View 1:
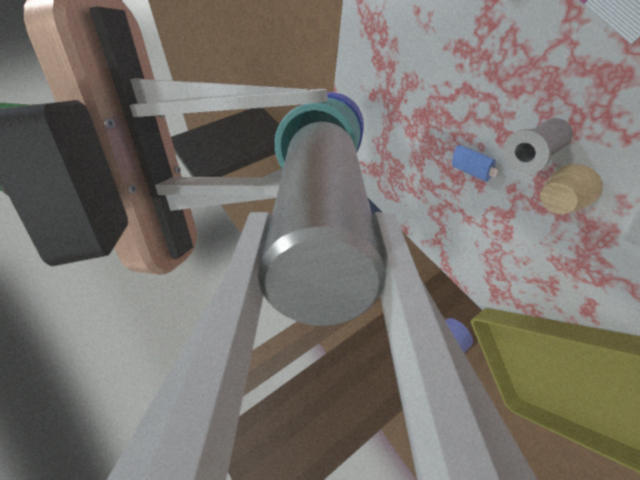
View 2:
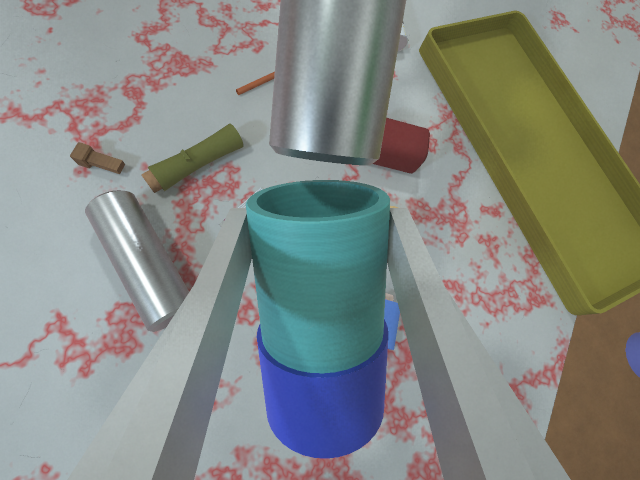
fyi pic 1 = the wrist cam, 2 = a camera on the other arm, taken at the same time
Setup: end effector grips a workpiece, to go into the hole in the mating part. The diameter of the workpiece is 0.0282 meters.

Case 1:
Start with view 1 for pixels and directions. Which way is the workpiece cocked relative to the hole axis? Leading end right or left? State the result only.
left
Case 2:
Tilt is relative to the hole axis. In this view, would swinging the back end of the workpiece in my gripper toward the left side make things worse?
No
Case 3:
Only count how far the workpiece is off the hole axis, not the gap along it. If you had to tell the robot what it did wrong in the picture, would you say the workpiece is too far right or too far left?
I'd say it's too far right.
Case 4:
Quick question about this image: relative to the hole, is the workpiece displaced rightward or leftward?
It's displaced rightward.
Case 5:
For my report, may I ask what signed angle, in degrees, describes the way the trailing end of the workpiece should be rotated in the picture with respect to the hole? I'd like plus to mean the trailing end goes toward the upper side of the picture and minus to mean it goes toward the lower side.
+8°
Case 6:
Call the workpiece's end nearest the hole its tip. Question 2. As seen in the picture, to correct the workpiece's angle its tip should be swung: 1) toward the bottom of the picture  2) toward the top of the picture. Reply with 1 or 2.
1
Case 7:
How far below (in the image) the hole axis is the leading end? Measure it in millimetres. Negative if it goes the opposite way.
1
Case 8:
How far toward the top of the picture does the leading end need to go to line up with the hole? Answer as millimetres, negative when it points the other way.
1
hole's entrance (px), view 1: x=315, y=147
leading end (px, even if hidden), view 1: x=321, y=155
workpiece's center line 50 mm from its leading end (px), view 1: x=321, y=214
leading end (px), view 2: x=323, y=158
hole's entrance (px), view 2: x=317, y=196
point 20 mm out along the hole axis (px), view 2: x=314, y=114
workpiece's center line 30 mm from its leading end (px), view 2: x=339, y=27
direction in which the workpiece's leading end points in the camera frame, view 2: [-0.12, 0.95, 0.28]
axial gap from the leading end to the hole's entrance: 9 mm
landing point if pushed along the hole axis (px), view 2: x=324, y=192
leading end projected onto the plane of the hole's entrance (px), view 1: x=324, y=151
